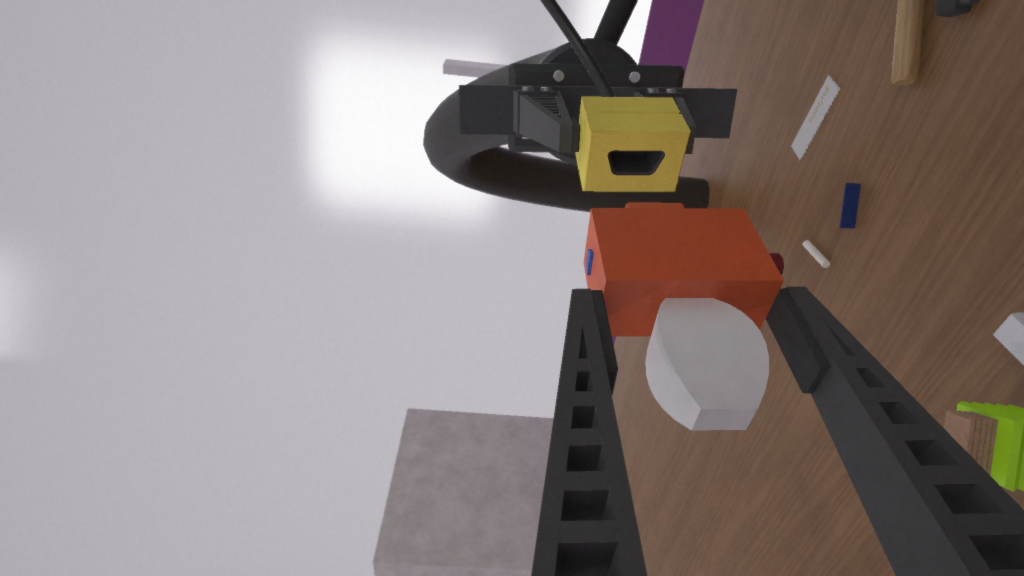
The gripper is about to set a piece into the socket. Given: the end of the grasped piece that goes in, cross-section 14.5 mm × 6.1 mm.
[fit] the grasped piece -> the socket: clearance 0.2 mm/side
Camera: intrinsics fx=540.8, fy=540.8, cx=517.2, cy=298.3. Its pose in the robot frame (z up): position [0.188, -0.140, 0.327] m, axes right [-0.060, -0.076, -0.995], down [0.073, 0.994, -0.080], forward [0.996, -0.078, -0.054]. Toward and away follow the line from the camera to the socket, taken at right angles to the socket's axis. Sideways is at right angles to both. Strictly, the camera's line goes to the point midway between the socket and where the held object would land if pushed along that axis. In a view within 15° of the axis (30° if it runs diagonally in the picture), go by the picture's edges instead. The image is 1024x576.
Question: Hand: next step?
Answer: It's lined up and straight, so slide it straight in.
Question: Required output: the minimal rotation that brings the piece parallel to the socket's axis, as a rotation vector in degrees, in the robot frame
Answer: [0, 0, 0]
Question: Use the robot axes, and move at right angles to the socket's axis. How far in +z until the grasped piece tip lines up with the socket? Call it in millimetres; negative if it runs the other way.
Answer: 0
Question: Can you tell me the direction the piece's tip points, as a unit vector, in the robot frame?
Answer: [0.67, -0.74, 0.04]
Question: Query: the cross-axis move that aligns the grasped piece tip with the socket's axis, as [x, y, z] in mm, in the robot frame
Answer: [-0.1, -0.1, 0.0]
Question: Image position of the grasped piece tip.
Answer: (651, 212)
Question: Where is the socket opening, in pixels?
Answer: (634, 163)
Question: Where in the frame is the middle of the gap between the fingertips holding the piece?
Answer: (684, 301)
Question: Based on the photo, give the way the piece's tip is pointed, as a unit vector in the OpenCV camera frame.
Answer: [-0.02, -0.69, 0.72]
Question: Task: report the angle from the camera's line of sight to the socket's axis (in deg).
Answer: 32°
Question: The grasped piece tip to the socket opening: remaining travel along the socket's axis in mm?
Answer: 24 mm
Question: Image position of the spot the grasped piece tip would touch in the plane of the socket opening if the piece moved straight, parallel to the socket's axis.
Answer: (634, 163)
